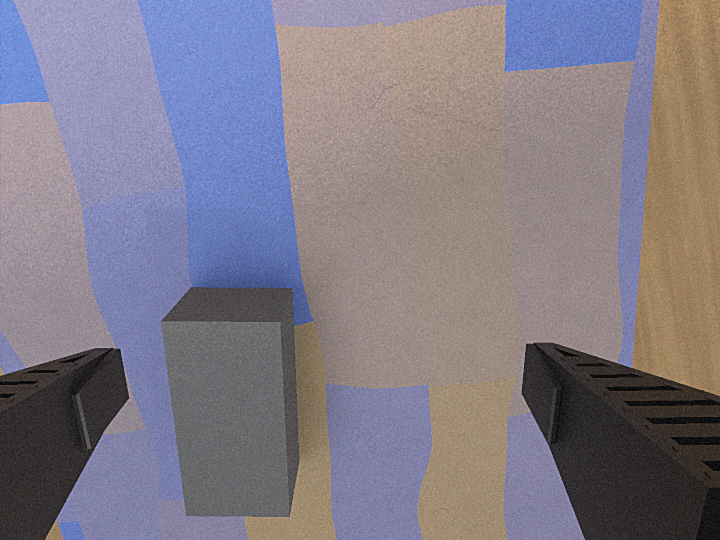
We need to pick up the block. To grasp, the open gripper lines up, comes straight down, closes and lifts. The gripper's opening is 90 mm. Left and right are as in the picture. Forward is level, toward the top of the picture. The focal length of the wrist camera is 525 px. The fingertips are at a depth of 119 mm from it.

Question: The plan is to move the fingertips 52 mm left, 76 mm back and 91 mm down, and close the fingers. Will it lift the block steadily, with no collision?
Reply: Yes

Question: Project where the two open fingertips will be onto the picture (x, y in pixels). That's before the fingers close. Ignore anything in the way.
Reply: (121, 420) and (326, 418)

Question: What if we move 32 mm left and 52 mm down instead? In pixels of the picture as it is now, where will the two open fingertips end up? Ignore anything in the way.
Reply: (96, 290) and (377, 287)

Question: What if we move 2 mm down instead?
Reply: (128, 369) and (521, 364)

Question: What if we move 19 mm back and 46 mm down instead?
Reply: (195, 351) and (475, 348)

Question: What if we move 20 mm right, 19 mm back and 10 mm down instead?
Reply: (229, 417) and (581, 413)

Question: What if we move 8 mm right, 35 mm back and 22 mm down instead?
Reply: (203, 440) and (516, 437)
